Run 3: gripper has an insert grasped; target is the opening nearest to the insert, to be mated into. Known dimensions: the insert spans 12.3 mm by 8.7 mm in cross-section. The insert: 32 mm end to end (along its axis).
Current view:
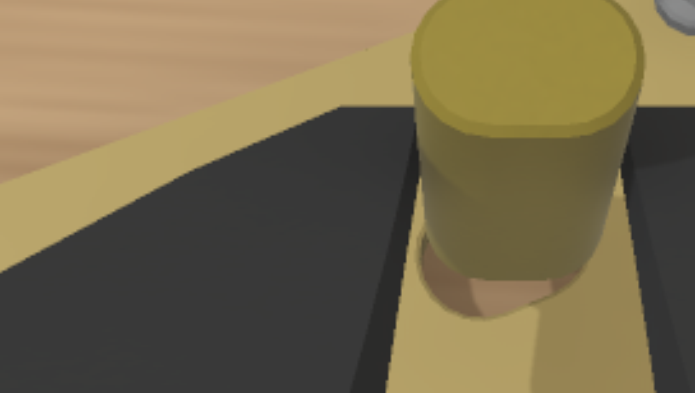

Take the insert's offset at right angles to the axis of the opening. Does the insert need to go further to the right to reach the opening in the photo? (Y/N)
N
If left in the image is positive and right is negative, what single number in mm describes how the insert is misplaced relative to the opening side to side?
-0.6 mm
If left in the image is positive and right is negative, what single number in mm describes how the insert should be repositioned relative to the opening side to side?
+0.6 mm
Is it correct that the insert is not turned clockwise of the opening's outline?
No
